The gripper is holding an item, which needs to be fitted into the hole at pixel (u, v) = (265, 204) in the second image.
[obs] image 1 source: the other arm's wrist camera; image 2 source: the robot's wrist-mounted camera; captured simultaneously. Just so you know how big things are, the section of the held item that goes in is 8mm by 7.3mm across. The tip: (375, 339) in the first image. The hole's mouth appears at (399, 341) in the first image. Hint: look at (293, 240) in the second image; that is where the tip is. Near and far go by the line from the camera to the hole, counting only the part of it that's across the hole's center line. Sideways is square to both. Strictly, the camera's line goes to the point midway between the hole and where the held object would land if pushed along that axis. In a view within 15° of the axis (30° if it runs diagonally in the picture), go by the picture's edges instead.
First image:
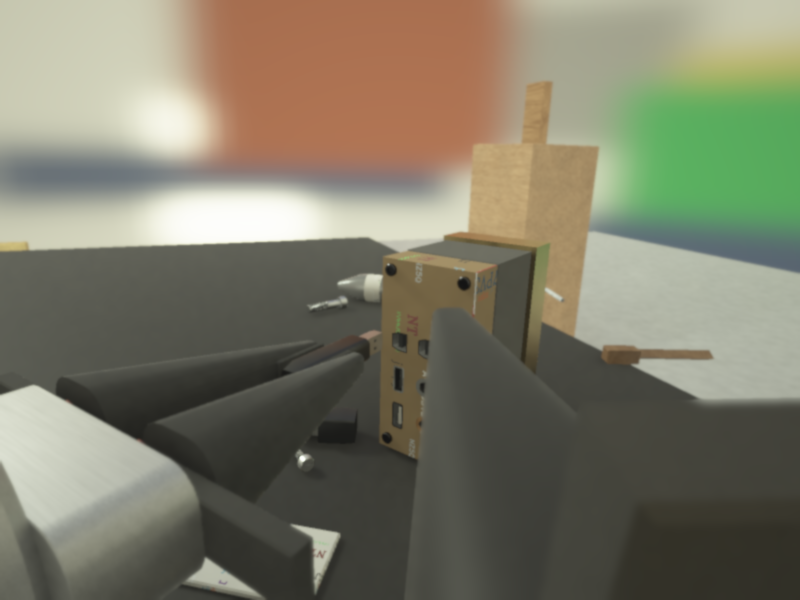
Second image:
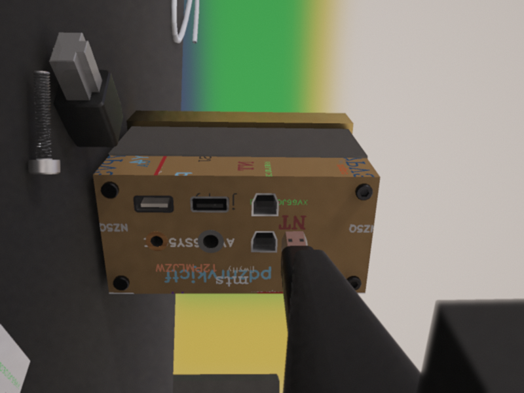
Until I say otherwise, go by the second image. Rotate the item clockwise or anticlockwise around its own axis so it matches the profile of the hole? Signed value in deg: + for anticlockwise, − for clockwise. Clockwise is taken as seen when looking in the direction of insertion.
-1
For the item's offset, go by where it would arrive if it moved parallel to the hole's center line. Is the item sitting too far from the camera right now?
Yes
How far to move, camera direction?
3.6 mm toward the camera.
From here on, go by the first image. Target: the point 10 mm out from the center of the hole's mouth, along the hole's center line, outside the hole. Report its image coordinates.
(387, 347)
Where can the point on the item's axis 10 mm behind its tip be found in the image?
(362, 345)
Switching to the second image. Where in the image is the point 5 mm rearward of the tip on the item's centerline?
(295, 249)
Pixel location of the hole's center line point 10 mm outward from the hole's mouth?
(266, 217)
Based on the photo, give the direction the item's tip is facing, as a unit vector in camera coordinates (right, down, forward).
[-0.03, -0.44, 0.90]
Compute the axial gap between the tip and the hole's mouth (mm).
22.3
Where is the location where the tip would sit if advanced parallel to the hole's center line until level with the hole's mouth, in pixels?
(288, 210)
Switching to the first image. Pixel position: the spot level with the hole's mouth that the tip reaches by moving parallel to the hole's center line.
(404, 326)
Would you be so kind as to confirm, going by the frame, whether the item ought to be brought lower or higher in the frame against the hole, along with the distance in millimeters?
Lower, 5.8 mm
